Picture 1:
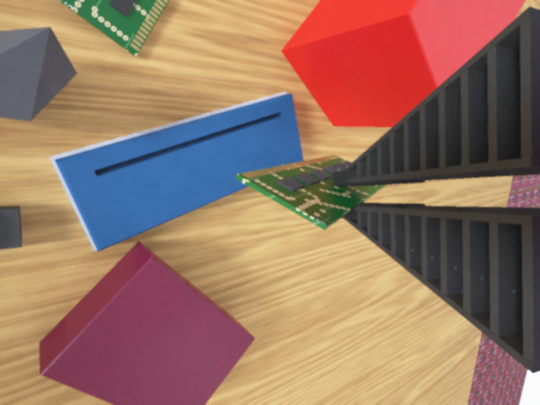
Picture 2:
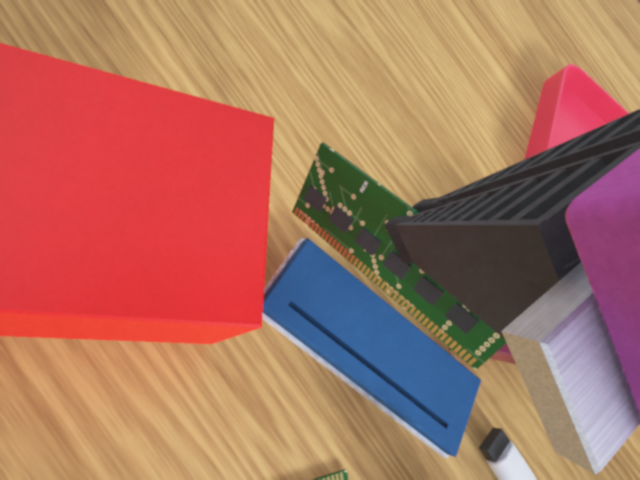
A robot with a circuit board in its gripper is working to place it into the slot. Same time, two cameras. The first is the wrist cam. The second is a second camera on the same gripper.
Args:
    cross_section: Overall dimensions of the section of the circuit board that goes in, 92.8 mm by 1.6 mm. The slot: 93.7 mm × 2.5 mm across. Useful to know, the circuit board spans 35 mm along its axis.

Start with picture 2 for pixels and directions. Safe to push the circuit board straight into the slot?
No. Swing the circuit board's rear end 30° down in the image and 8° closer to the camera, pivoting on its leading end. Twist it 20° counterclockwise, as seen from its rear end. Shift the circuit board 33.4 mm down in the image and 8.2 mm farther from the camera. Then slide it straight in.
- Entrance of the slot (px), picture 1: x=203, y=139
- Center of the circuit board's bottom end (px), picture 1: x=297, y=163
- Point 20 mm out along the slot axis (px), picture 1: x=223, y=141
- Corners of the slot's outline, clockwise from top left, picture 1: x=98, y=169, x=279, y=112, x=280, y=116, x=100, y=175
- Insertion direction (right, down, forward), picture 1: [-0.58, -0.19, 0.79]
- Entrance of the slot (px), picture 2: x=371, y=367
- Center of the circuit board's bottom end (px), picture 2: x=374, y=282
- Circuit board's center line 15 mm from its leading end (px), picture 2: x=392, y=254
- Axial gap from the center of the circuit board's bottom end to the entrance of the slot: 28.1 mm
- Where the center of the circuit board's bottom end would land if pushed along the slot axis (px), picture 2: x=341, y=294
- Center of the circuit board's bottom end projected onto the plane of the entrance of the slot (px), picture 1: x=262, y=157
